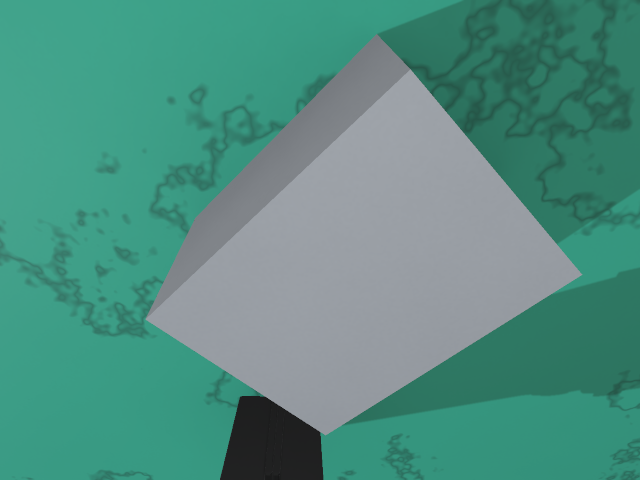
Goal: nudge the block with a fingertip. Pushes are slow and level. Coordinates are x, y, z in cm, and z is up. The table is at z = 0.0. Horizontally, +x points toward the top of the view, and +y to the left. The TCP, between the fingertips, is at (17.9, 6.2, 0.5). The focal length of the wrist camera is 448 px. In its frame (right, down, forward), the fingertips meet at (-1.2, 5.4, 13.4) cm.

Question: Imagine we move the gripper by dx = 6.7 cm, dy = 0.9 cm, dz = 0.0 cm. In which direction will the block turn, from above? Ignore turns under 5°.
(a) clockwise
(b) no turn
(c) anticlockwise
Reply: a

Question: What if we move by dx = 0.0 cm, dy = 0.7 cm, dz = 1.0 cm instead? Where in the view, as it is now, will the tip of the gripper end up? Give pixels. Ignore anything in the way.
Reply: (251, 449)

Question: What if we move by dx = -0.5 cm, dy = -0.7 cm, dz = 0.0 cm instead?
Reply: (302, 432)

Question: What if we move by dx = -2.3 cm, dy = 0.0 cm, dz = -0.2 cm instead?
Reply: (283, 460)
